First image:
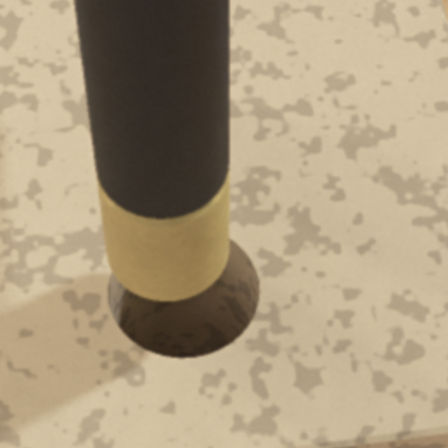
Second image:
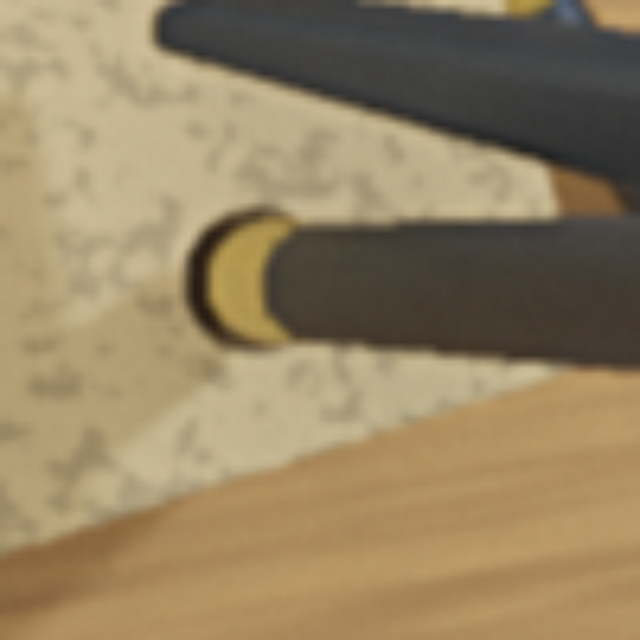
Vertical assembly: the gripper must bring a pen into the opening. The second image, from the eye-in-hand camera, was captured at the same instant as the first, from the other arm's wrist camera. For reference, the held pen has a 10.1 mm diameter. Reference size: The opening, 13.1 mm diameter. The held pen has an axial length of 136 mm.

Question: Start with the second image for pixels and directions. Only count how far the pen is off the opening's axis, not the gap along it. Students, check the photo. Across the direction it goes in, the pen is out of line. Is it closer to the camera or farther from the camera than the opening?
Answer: Closer
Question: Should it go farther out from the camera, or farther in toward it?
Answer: Farther out from the camera, 1.2 mm.
